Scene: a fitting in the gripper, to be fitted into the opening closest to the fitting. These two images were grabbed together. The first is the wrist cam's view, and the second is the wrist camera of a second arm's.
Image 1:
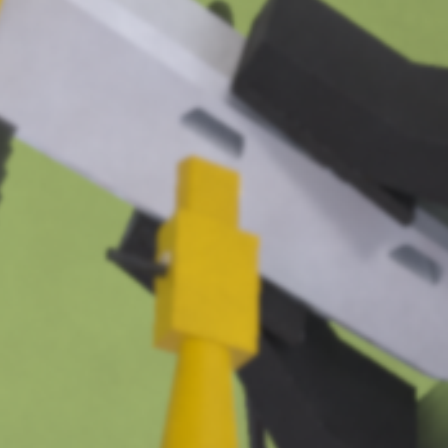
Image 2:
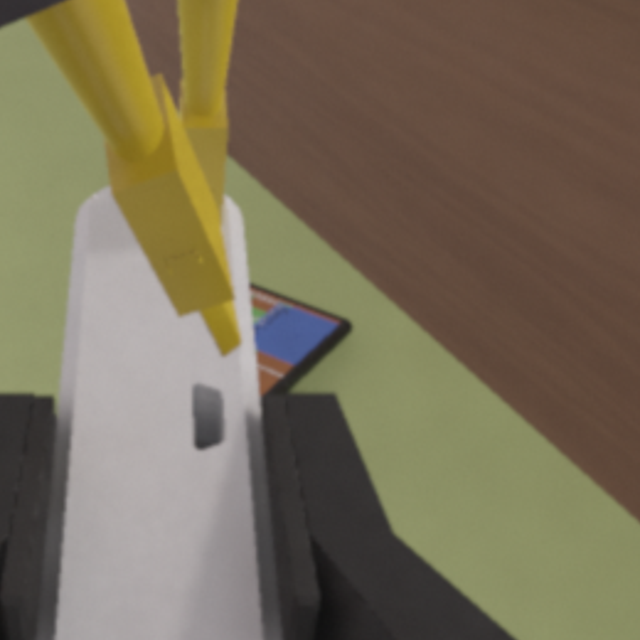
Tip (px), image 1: (212, 168)
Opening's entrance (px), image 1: (214, 132)
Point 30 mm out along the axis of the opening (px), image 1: (214, 282)
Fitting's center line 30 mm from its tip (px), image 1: (201, 411)
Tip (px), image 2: (227, 321)
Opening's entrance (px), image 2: (208, 415)
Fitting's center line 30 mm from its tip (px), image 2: (96, 48)
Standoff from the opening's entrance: 11.1 mm
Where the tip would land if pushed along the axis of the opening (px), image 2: (220, 407)
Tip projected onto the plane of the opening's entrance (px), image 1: (212, 118)
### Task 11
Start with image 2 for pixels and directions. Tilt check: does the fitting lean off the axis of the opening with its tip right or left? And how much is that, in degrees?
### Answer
Right, 19°
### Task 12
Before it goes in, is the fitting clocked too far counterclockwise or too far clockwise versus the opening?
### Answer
counterclockwise
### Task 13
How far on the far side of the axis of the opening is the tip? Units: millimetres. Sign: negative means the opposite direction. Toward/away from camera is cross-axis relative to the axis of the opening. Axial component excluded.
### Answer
+1.3
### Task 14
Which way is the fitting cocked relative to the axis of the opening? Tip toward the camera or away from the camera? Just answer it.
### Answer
Away
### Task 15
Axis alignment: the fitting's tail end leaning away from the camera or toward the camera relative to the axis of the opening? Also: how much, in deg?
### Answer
Toward, 13°
